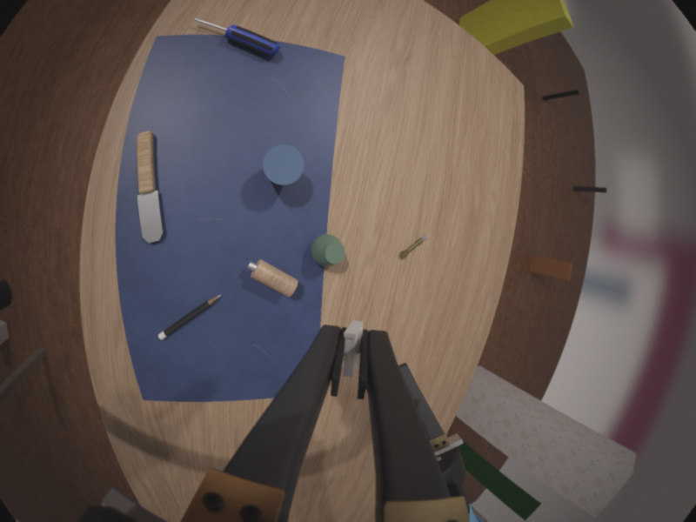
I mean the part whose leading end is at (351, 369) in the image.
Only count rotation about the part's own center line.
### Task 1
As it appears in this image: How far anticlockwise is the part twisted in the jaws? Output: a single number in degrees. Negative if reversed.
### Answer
-10.2
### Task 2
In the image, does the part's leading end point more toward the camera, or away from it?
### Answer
away
